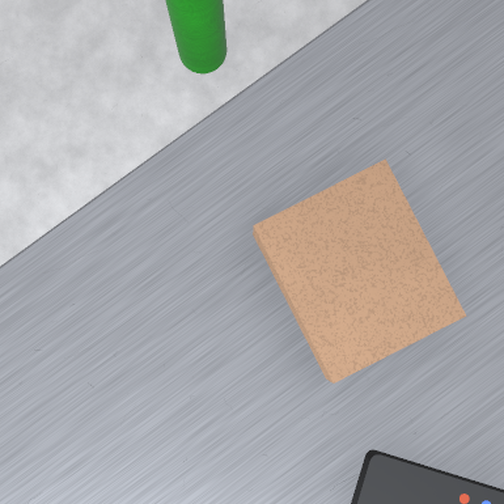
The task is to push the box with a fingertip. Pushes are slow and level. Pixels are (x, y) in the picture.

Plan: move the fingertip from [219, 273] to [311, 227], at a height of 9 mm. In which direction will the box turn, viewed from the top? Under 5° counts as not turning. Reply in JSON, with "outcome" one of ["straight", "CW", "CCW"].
{"outcome": "CW"}
